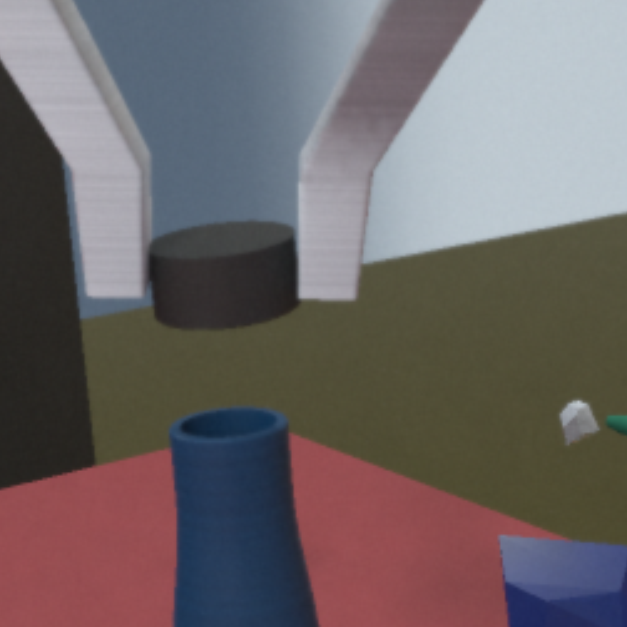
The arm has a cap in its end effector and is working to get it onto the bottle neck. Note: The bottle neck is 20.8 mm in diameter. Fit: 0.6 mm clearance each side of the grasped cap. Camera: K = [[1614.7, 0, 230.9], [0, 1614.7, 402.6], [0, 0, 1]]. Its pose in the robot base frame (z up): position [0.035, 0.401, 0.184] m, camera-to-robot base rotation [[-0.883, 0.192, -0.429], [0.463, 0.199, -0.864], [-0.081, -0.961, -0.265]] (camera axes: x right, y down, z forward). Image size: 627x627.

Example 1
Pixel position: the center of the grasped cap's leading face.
(228, 308)
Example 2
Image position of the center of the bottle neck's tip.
(228, 423)
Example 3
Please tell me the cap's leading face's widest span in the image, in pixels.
148
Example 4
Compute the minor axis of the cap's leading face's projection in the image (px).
39
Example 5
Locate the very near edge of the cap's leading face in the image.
(230, 329)
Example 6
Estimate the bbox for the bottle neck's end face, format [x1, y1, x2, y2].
[171, 407, 285, 440]
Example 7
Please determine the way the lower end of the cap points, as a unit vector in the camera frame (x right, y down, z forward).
[0.11, 0.94, 0.32]
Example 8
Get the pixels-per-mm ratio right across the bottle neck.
5.8
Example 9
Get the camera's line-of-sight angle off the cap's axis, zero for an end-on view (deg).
74.6
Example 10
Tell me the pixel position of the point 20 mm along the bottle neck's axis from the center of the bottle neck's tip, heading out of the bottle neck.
(218, 310)
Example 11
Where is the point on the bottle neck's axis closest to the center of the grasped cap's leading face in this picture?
(219, 314)
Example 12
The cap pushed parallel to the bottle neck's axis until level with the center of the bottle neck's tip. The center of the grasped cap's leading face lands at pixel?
(237, 415)
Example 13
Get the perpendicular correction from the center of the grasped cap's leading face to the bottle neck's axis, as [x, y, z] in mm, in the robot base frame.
[3.3, 3.1, 0.0]
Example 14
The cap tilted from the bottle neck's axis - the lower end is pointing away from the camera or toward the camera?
Away
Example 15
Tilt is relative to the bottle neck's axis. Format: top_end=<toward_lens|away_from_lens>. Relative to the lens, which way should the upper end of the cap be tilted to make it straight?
top_end=away_from_lens
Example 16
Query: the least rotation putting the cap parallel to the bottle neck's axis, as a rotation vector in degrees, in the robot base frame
[2, -3, 0]
